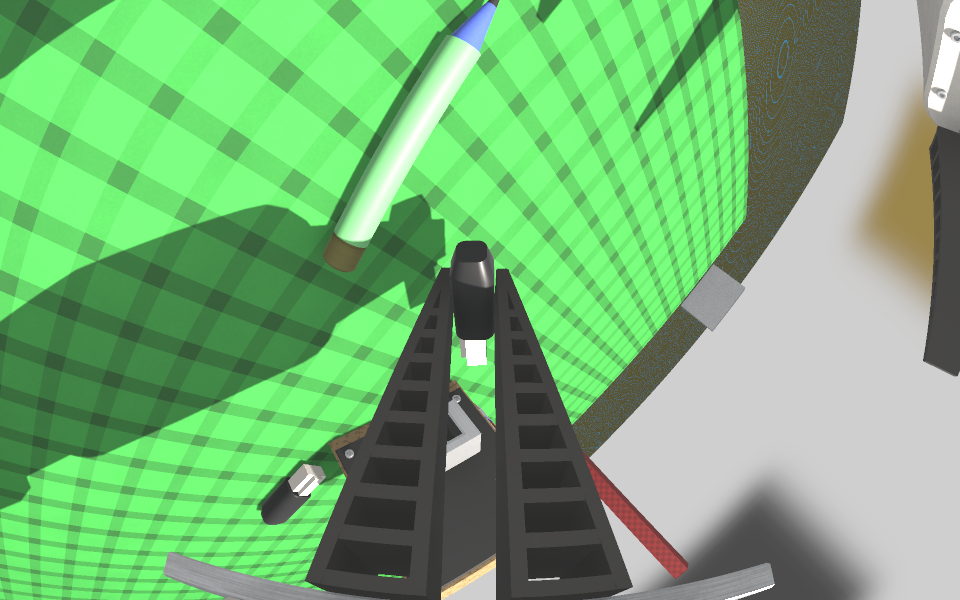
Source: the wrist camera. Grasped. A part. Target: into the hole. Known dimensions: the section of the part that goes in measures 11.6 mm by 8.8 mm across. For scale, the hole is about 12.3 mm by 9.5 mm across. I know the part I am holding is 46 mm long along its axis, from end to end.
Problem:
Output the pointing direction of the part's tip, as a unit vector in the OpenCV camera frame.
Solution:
[0.03, 0.69, 0.72]
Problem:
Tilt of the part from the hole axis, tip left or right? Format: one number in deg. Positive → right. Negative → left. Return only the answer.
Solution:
+3
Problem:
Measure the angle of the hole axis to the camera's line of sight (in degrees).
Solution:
29
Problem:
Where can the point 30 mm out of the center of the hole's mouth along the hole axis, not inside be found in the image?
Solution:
(444, 387)
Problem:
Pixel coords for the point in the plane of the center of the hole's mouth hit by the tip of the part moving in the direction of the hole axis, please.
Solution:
(475, 414)
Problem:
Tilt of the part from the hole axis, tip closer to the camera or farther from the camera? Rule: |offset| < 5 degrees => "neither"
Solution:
neither
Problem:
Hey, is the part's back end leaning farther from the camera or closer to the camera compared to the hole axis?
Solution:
closer
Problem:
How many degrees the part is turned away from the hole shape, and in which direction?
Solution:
35° clockwise
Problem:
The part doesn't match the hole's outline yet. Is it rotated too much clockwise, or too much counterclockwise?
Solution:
It's rotated too much clockwise.
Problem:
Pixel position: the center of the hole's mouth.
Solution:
(447, 426)
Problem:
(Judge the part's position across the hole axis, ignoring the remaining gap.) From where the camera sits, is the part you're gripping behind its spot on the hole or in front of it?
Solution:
Behind
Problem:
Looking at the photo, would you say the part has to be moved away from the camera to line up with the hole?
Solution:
No
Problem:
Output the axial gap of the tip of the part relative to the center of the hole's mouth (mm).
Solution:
43
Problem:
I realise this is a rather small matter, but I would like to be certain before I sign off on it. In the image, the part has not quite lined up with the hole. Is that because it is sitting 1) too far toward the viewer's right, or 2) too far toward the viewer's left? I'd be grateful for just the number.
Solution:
1
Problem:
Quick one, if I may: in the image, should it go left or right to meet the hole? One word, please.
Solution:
left
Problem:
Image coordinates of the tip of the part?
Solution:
(477, 352)
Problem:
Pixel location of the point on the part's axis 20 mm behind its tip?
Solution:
(474, 314)
